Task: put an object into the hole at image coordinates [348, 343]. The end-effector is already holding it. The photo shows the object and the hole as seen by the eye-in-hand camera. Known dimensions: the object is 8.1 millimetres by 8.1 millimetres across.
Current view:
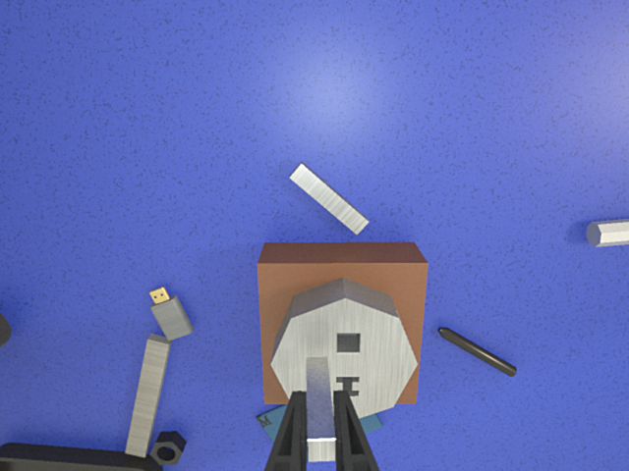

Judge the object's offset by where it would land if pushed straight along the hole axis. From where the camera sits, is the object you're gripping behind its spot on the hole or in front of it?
Behind
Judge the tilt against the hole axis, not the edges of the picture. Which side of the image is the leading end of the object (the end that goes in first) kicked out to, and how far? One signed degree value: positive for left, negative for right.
2°
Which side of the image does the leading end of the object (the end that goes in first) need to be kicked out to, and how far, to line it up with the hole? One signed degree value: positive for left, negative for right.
-2°
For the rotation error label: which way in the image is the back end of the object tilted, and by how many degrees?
Right, 2°
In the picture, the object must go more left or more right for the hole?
More right
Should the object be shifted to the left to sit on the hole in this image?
No
